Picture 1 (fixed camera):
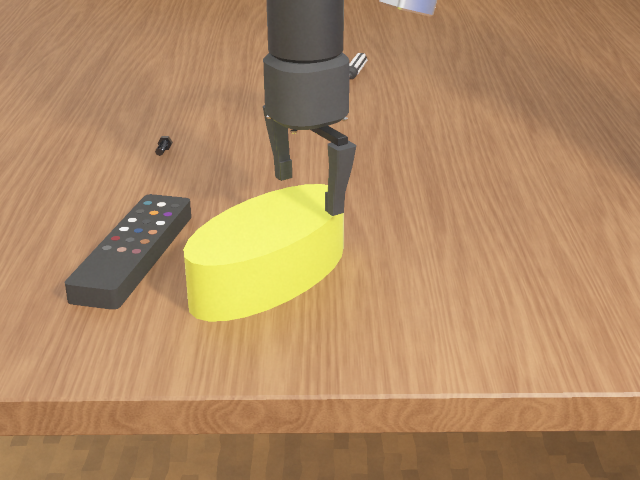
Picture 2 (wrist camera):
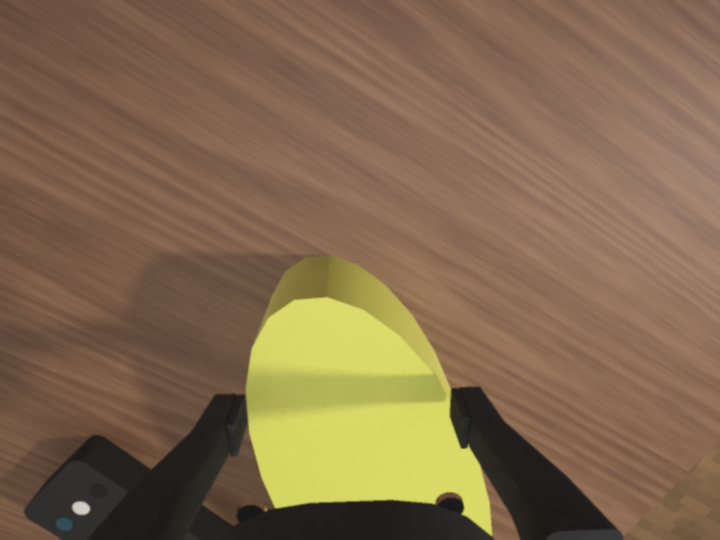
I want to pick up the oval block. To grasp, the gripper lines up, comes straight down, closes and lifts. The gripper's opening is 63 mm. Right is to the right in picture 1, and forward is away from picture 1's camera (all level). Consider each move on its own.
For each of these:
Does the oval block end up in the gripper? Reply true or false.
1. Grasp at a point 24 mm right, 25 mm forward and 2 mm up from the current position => false
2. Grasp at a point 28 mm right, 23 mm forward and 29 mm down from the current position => false
